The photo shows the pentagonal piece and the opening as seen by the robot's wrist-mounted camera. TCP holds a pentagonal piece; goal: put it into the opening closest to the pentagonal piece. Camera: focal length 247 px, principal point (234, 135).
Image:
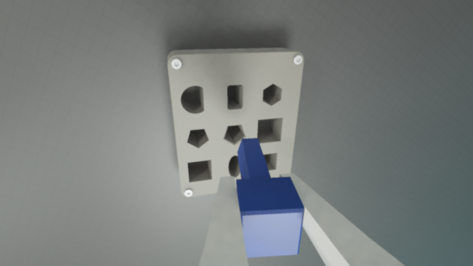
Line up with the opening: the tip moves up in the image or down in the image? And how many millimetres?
Down, 4.9 mm
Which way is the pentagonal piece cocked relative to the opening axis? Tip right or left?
Right
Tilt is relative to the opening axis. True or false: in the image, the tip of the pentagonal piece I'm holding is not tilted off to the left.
True
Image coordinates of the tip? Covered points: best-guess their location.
(249, 147)
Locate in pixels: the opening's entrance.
(235, 134)
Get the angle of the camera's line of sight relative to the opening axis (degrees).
28 degrees
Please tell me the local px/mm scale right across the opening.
1.3
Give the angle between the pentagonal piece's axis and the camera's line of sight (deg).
29 degrees
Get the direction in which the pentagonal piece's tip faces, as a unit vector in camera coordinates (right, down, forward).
[-0.06, -0.42, 0.90]
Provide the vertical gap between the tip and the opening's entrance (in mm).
32.1 mm
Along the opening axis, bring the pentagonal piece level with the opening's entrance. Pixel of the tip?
(237, 128)
